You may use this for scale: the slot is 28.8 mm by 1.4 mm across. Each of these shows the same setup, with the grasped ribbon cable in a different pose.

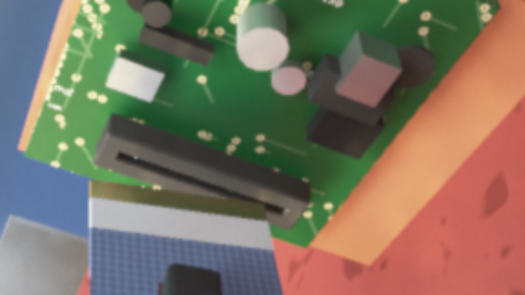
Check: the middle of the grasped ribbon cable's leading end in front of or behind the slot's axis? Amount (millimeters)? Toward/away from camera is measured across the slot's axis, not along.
0.4 mm in front
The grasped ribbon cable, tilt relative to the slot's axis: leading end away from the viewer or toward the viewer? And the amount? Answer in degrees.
0°

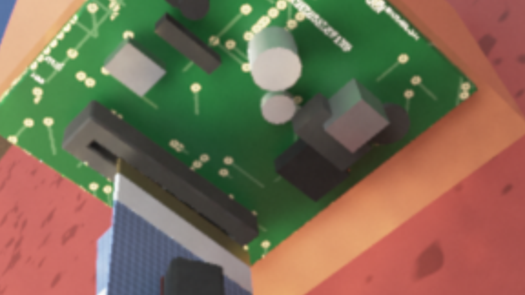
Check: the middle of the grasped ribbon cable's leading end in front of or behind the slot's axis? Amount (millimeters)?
2.6 mm behind
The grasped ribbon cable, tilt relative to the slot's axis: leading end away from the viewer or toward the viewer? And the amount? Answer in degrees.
0°

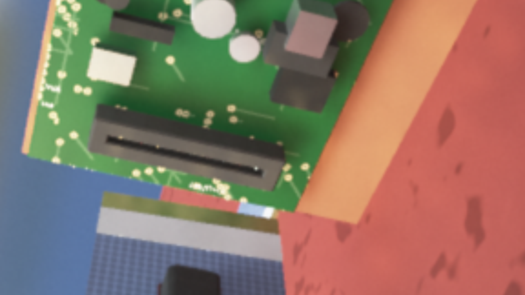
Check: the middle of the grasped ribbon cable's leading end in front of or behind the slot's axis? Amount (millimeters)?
2.6 mm in front
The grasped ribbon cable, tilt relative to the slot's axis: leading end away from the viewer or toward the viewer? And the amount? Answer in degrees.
1° away

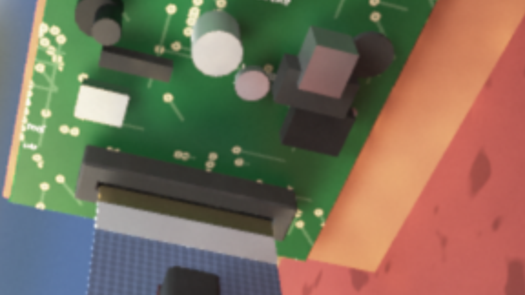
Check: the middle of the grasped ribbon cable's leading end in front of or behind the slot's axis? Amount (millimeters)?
0.0 mm
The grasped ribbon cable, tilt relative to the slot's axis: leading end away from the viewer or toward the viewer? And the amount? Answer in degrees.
0°

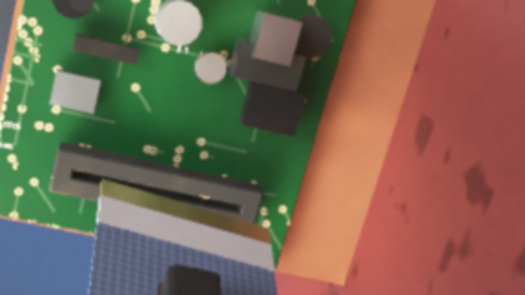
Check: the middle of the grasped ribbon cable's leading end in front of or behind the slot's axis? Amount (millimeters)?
1.7 mm behind
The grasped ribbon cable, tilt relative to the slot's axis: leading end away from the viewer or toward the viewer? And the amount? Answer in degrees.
19° toward

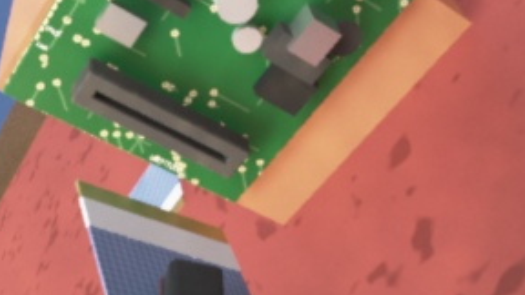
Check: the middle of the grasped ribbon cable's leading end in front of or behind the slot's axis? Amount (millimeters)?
2.1 mm in front
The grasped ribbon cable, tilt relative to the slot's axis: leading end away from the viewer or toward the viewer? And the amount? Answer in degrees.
3° toward

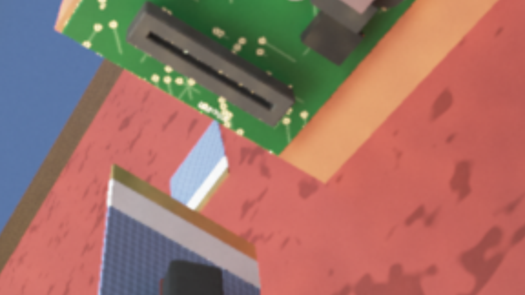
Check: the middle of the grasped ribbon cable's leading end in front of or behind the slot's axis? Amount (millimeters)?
4.4 mm behind
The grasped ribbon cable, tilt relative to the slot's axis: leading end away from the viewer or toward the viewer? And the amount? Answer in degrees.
1° toward

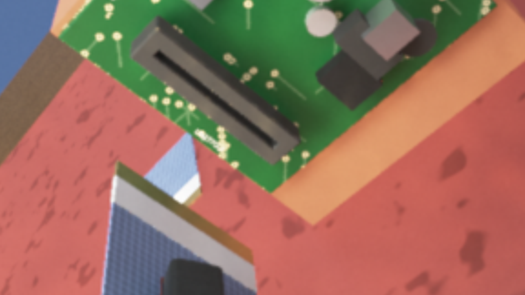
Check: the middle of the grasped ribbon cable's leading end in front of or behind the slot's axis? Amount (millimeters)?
5.6 mm behind
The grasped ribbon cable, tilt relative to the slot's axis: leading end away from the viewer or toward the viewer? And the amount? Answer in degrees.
0°
